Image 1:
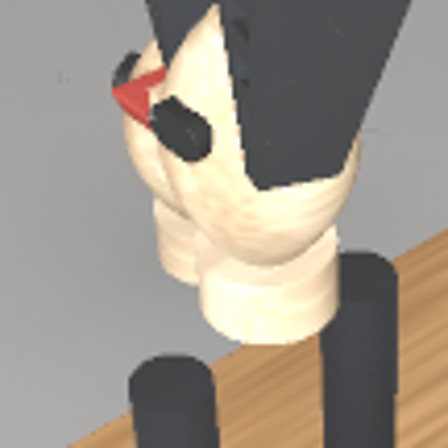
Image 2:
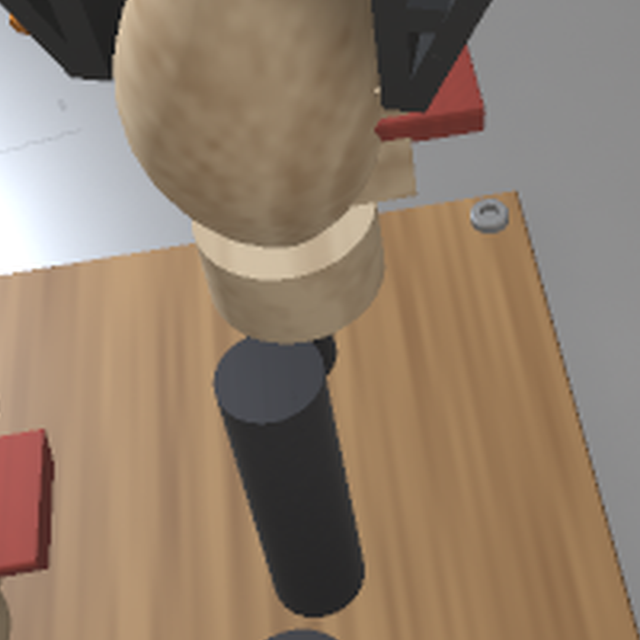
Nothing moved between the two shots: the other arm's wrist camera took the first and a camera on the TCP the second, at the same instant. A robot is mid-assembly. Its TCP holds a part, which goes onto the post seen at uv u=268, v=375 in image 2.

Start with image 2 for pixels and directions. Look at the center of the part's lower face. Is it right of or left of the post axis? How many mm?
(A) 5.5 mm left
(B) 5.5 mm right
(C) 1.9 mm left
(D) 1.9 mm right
B
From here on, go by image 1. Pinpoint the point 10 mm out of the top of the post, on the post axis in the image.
[356, 223]
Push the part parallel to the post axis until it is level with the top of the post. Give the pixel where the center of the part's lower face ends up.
[270, 300]
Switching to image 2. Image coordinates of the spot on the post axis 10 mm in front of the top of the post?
[254, 317]
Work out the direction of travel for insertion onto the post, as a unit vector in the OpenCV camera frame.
[0.05, 0.72, 0.69]
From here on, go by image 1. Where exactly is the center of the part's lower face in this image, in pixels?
[270, 300]
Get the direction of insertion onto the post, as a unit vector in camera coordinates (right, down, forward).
[-0.07, 0.69, 0.72]
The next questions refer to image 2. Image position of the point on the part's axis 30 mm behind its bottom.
[256, 79]
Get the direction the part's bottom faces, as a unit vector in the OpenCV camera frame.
[0.05, 0.72, 0.69]
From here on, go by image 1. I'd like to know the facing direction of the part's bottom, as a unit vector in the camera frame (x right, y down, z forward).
[-0.07, 0.69, 0.72]
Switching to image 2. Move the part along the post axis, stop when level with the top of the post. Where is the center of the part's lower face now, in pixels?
[297, 273]
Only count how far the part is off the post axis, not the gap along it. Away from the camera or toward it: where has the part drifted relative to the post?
Away from it
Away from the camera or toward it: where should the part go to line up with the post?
Toward it
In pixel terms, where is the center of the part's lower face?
[297, 273]
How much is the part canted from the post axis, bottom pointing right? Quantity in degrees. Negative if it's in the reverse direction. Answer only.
0
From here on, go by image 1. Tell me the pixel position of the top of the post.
[357, 276]
